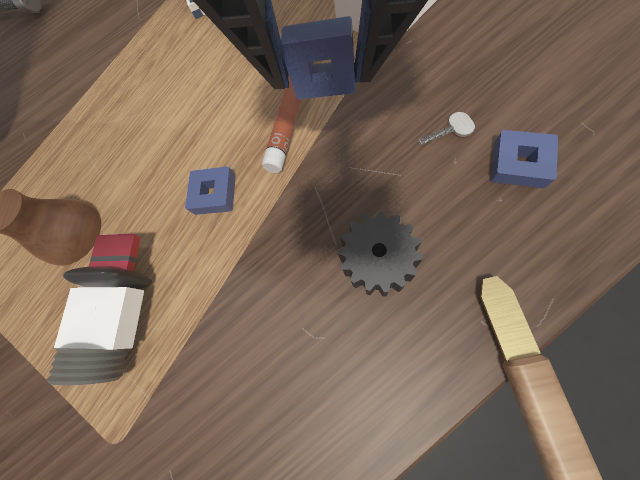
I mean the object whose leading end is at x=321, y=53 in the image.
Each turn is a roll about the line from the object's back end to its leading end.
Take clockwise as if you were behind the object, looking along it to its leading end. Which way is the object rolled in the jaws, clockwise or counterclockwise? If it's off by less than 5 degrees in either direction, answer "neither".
Counterclockwise
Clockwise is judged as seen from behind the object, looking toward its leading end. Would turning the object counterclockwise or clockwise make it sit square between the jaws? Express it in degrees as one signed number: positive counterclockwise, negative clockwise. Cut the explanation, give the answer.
-6.6
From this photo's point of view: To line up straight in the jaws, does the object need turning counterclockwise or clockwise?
Clockwise
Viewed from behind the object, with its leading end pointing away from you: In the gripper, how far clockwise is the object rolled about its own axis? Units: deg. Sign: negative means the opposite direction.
-6.6
